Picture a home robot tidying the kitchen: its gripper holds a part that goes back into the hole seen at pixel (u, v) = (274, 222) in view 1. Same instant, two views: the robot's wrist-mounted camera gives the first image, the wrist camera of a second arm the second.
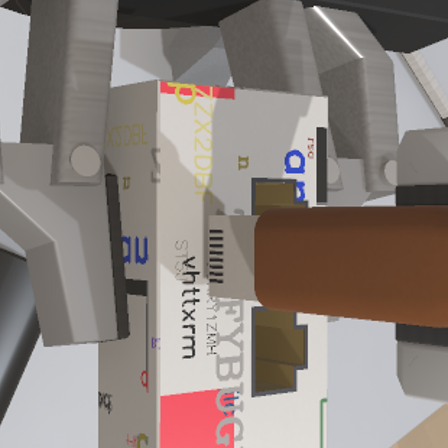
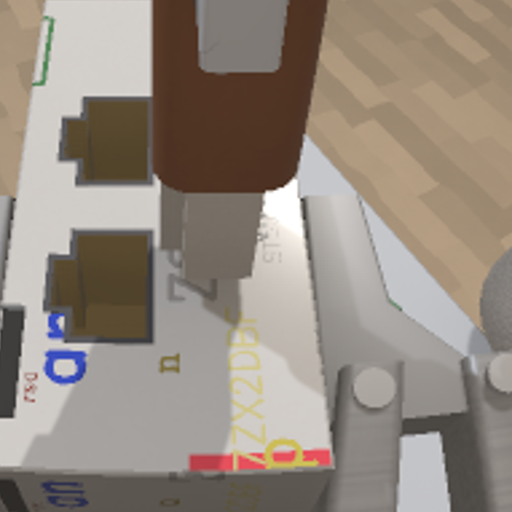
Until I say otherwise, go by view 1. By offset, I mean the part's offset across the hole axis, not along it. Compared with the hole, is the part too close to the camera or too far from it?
Too close
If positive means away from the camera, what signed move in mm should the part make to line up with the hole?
+10.3 mm
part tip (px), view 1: (227, 255)
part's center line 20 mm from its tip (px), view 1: (312, 259)
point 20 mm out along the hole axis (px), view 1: (360, 223)
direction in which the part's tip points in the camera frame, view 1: [-0.66, 0.00, 0.75]
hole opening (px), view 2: (110, 284)
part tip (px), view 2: (214, 231)
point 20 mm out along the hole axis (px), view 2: (100, 159)
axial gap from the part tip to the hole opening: 2.7 mm
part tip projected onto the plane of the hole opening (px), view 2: (213, 246)
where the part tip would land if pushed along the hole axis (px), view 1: (217, 254)
